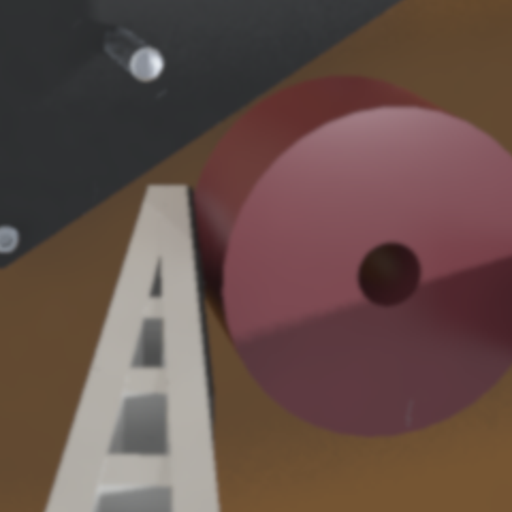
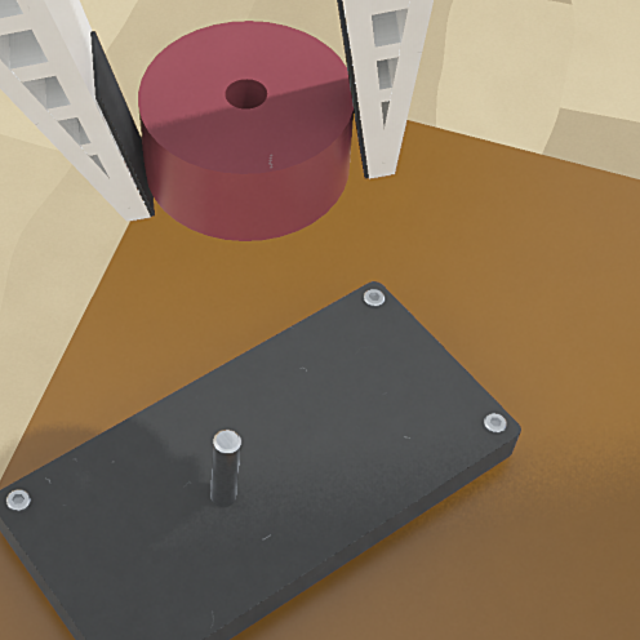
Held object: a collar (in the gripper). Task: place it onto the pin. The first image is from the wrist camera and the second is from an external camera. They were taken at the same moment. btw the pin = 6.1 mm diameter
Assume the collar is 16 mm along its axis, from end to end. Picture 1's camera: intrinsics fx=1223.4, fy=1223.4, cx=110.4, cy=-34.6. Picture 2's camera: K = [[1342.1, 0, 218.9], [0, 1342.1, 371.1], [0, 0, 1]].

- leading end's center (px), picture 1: (336, 223)
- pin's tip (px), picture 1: (147, 65)
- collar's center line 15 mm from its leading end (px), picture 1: (386, 271)
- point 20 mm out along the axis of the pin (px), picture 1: (176, 87)
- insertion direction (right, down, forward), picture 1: [-0.21, -0.11, 0.97]
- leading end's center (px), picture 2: (247, 164)
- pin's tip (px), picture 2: (227, 439)
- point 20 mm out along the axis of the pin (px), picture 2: (231, 388)
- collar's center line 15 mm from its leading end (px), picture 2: (246, 97)
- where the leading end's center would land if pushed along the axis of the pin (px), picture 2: (227, 444)
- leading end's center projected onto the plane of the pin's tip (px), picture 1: (146, 71)
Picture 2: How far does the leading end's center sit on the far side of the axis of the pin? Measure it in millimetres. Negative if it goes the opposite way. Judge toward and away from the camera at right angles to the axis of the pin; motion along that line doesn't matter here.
-1.2
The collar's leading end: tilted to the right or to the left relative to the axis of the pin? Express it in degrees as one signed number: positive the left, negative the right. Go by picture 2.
-3
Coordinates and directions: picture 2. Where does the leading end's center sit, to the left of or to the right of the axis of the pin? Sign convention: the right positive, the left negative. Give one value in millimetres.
0.0
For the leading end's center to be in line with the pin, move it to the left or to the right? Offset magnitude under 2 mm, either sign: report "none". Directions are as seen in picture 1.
none
